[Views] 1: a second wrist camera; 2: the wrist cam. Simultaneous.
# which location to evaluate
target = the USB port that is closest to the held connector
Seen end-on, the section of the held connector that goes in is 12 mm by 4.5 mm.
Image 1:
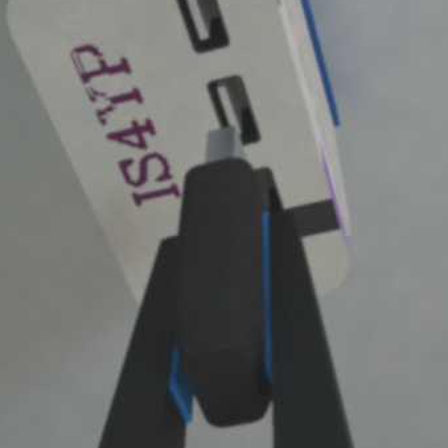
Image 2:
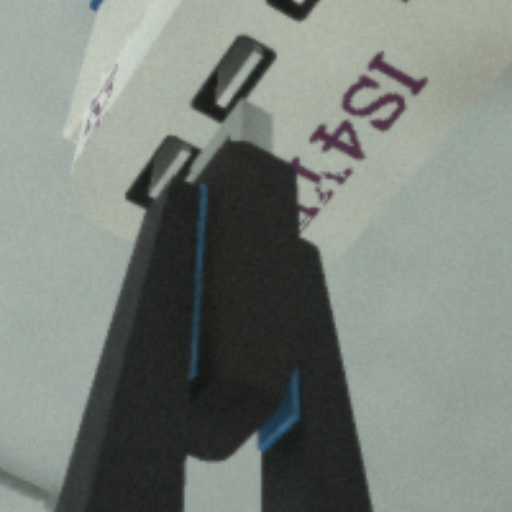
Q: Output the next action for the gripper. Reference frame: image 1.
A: It's lined up and straight, so slide it straight in.
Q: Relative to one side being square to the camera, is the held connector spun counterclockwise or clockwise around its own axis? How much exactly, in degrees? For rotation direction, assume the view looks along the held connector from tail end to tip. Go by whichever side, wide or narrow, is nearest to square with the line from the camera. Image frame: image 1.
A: 18 degrees counterclockwise
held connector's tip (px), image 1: x=232, y=159
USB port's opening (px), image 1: x=234, y=112
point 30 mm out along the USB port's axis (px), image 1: x=230, y=223
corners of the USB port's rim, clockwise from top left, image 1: x=208, y=83, x=238, y=76, x=259, y=139, x=230, y=146
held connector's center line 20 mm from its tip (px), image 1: x=229, y=243
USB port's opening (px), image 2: x=232, y=80
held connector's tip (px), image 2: x=231, y=140
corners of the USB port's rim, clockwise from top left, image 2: x=241, y=35, x=275, y=54, x=224, y=122, x=192, y=105
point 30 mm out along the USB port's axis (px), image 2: x=227, y=221
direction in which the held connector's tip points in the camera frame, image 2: [0.00, -0.51, 0.86]
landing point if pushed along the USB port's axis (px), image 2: x=233, y=80
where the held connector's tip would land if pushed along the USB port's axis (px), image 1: x=234, y=112
